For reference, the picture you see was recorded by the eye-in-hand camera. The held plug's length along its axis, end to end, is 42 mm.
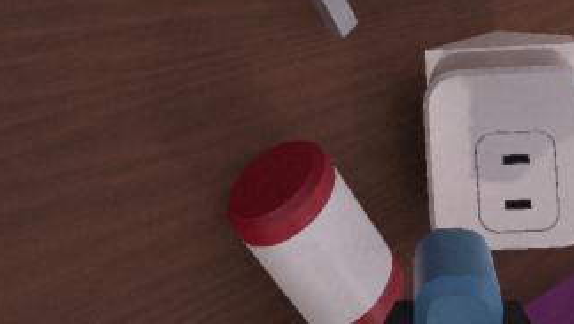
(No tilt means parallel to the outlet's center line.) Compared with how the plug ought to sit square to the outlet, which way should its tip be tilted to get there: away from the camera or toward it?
Toward it

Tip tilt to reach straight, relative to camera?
2° toward the camera.

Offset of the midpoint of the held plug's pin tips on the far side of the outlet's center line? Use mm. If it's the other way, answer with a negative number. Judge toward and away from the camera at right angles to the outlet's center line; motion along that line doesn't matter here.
3.2

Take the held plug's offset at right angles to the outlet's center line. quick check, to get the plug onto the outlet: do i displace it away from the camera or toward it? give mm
toward the camera, 3.2 mm

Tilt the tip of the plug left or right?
Right

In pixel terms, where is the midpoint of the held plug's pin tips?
(448, 259)

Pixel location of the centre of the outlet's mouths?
(517, 181)

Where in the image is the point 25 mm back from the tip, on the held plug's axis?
(454, 315)

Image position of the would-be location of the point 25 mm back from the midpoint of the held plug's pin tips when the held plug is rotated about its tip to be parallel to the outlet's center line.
(442, 320)

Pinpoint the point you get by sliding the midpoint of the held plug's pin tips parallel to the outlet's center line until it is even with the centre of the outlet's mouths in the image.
(454, 193)
